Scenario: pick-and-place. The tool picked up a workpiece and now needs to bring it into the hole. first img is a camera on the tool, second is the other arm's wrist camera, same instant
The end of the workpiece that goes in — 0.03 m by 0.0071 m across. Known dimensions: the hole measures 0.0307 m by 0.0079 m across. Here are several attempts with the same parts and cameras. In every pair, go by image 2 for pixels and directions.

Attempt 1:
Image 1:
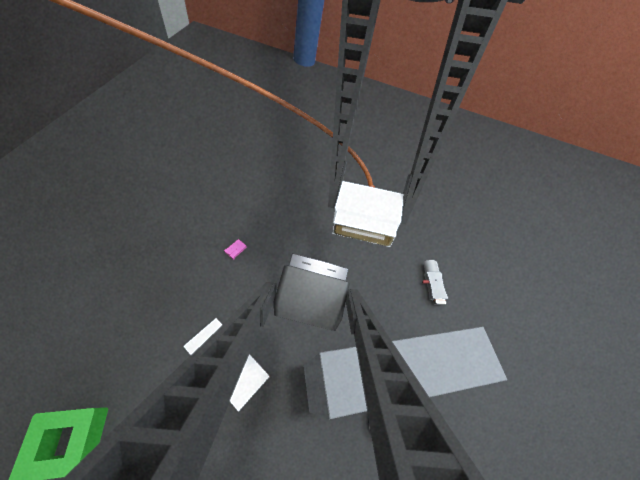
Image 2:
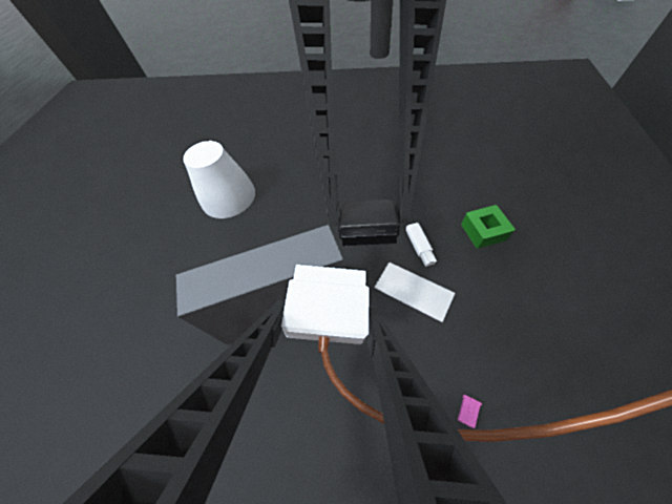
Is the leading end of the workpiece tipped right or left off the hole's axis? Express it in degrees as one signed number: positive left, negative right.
-1

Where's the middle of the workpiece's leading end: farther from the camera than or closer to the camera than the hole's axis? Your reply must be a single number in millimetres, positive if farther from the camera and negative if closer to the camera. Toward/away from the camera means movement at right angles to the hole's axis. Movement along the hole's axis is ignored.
2.1

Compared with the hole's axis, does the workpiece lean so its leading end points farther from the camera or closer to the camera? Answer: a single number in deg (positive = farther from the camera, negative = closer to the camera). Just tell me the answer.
-14
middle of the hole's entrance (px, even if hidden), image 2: (330, 273)

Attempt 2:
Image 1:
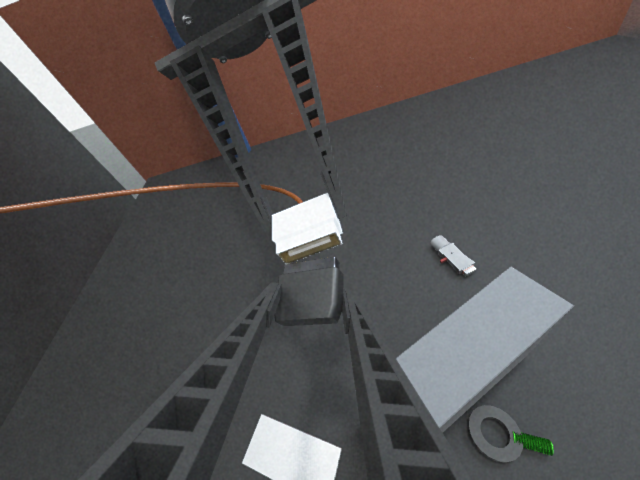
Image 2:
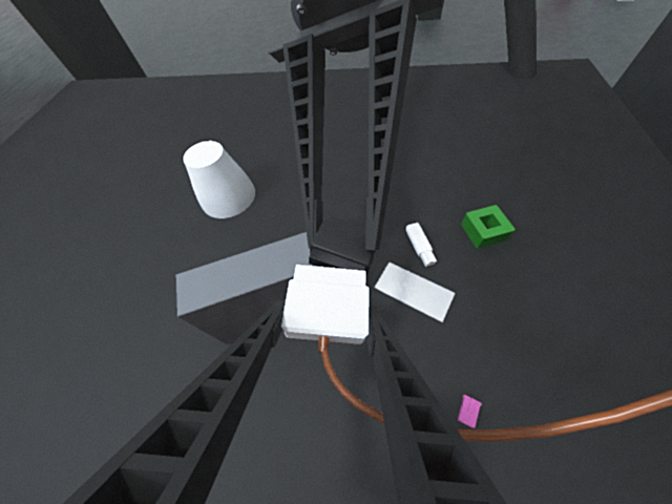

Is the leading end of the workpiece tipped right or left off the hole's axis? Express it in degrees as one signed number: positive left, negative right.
15

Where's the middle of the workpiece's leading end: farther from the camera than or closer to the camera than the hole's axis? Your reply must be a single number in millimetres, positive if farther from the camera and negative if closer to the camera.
5.8

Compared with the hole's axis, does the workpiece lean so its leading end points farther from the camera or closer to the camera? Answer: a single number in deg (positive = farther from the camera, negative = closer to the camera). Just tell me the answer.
-7
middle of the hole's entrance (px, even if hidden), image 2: (330, 273)

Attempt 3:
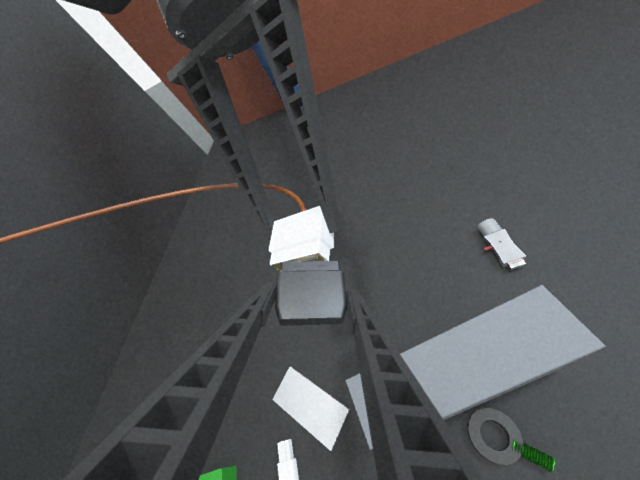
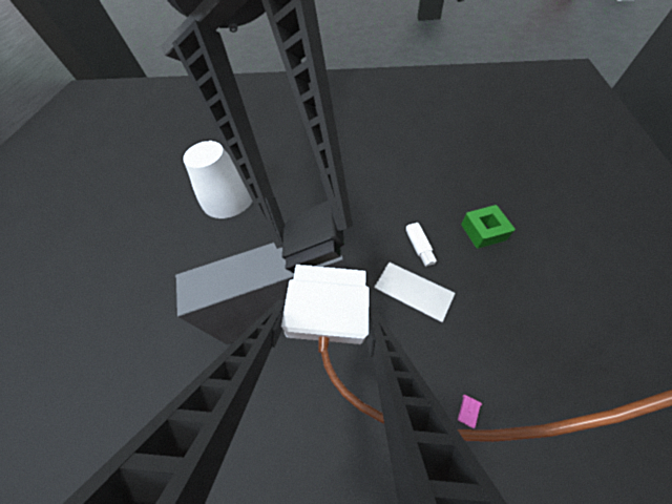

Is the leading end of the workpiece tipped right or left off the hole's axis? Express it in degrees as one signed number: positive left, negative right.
-7

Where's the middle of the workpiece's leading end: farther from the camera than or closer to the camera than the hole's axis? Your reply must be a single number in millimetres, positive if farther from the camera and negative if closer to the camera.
-1.3
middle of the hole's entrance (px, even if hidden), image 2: (330, 273)
